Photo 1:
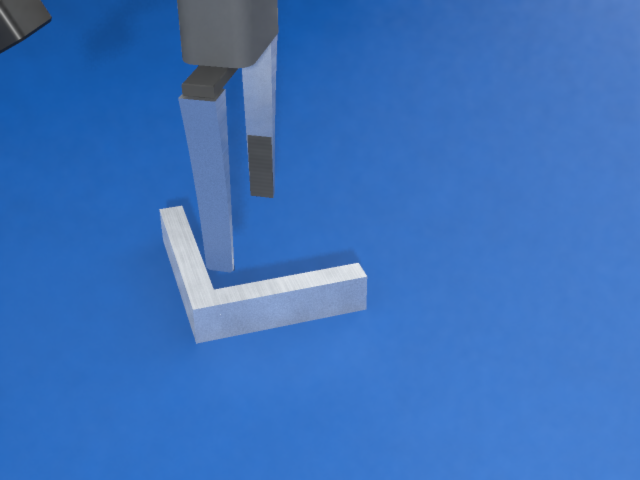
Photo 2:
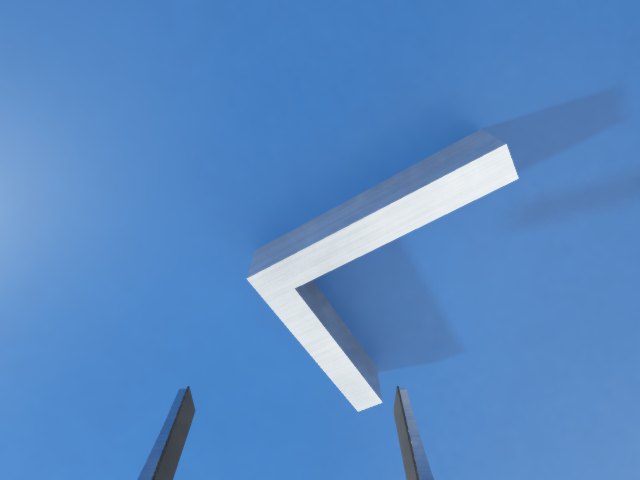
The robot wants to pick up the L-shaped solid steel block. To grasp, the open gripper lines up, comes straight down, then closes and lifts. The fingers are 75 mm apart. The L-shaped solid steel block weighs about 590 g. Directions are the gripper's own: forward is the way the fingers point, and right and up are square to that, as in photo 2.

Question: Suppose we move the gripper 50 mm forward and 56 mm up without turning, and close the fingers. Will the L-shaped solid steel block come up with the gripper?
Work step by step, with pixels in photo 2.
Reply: Open fingertips: [206, 205] and [387, 204]
Their height above the table: 16 mm
Way in: a finger hits the L-shaped solid steel block at [391, 203].
Answer: No.

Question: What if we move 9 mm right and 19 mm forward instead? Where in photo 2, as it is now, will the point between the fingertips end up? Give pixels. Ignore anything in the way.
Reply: [317, 359]
